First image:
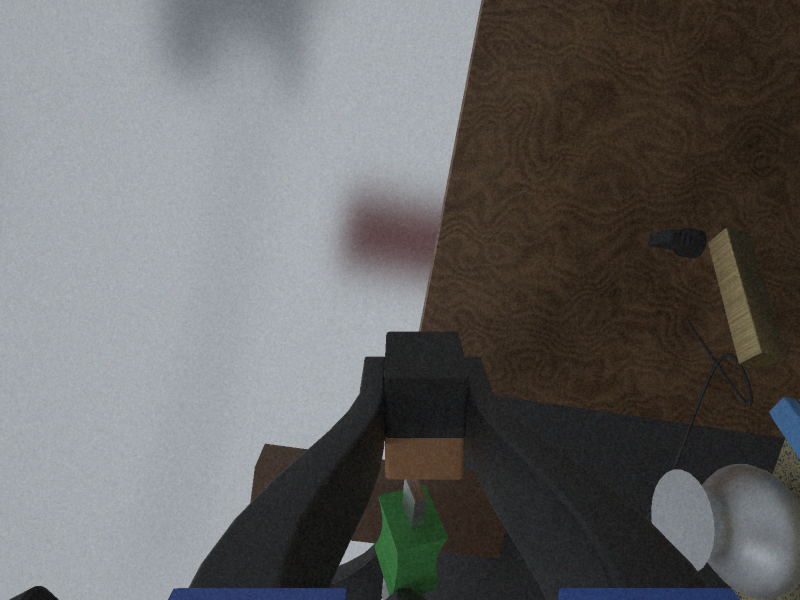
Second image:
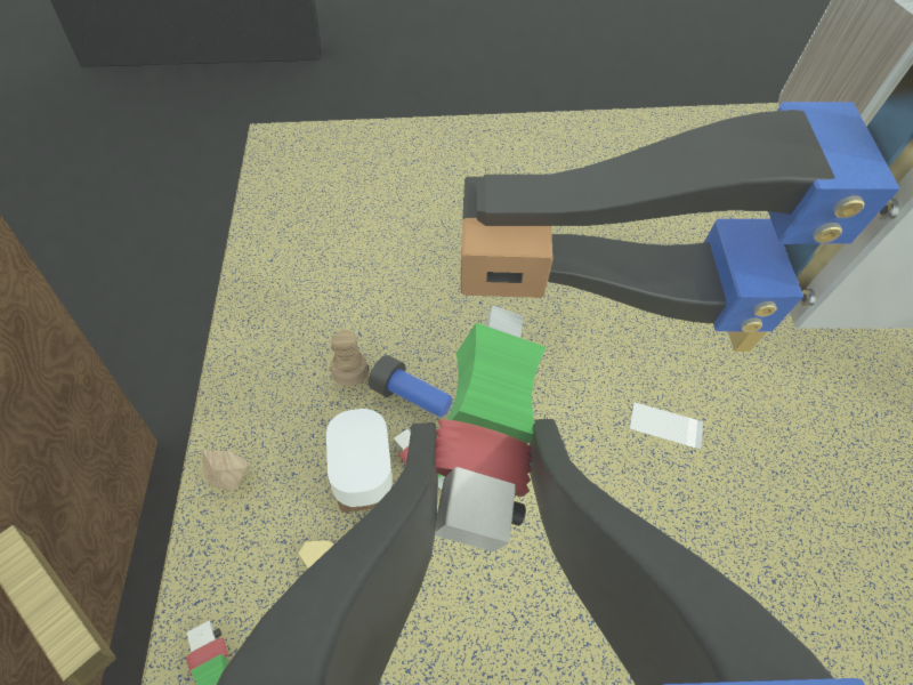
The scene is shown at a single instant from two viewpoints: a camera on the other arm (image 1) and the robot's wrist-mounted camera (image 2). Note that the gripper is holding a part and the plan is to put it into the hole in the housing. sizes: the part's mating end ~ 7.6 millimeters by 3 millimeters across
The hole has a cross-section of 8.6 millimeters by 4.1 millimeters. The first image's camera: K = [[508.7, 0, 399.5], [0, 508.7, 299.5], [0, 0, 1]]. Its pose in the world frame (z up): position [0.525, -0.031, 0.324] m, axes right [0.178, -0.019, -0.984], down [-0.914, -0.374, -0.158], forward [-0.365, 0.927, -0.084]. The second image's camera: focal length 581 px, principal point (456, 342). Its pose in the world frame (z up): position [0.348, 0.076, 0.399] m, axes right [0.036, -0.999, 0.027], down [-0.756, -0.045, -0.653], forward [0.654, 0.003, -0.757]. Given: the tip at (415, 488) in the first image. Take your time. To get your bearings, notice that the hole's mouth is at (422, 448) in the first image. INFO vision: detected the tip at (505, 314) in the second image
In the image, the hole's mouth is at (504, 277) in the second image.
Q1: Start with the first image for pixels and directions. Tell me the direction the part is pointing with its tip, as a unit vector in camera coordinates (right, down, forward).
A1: [0.07, -0.87, -0.49]
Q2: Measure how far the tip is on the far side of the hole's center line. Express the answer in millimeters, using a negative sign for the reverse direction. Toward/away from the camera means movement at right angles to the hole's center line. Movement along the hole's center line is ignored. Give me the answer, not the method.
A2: -0.1
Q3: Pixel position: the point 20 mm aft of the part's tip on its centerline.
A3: (408, 541)
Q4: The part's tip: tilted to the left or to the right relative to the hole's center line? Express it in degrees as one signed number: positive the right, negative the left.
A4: 5
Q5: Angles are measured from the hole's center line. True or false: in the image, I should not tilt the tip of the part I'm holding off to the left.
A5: False
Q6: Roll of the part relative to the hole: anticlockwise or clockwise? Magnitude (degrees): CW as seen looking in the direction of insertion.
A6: 18° clockwise
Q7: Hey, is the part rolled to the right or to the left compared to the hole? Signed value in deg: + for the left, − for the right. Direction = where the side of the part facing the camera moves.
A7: -18
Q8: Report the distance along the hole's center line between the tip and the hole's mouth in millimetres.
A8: 11.5 mm
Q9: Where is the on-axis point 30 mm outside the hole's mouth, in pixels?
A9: (420, 545)
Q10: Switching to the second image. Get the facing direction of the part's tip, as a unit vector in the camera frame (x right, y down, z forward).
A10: [0.17, -0.81, 0.56]
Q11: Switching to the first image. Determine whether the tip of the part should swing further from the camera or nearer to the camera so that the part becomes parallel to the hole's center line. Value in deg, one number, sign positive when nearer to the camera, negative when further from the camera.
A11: -7
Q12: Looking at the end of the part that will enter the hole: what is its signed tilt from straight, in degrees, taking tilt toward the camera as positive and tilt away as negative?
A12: 7°
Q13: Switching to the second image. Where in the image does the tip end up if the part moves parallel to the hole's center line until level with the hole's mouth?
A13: (505, 273)
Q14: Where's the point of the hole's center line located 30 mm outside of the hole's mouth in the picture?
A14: (504, 389)
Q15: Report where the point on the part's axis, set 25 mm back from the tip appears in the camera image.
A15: (490, 409)
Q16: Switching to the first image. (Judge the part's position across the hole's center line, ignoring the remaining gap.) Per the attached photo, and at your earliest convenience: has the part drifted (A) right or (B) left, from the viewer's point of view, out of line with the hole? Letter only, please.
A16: B
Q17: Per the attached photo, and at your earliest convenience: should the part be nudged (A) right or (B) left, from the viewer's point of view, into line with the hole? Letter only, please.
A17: A
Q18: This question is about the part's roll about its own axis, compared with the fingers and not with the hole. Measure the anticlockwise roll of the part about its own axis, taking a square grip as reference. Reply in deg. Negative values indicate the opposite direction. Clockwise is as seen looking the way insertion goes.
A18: -20
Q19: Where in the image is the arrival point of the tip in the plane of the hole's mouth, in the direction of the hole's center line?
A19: (416, 448)
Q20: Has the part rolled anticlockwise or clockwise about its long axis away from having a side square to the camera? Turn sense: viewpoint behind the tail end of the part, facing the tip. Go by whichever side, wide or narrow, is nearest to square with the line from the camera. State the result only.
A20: Clockwise
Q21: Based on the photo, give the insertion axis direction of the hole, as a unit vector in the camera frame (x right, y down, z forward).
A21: [0.00, -0.93, -0.37]
